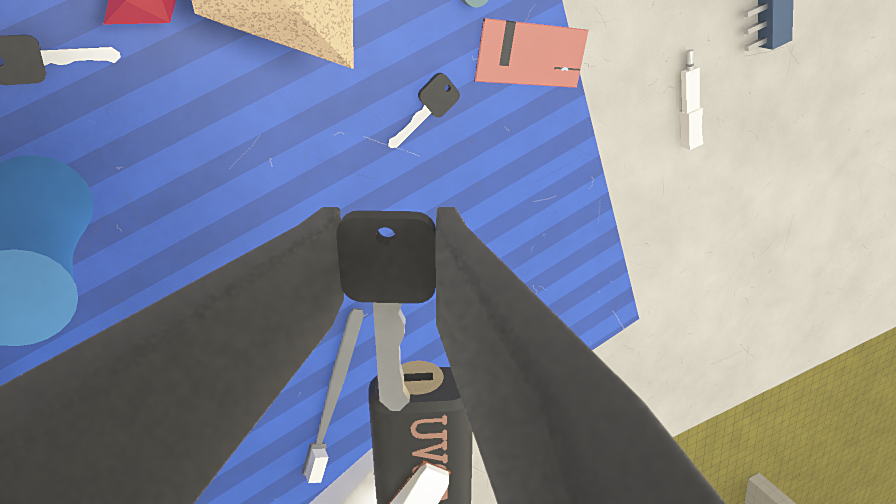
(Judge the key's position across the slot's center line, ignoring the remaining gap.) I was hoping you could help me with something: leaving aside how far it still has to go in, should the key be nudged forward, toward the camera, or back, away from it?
back

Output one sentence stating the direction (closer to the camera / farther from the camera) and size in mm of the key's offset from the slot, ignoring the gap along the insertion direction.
The key is 11 mm closer to the camera.

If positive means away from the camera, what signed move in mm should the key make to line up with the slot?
+11 mm

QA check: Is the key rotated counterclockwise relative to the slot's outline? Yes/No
No

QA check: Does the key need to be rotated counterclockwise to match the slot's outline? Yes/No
Yes

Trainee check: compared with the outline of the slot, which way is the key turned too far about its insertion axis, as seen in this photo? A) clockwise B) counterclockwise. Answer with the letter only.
A

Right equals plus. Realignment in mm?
6 mm

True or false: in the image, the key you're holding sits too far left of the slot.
True
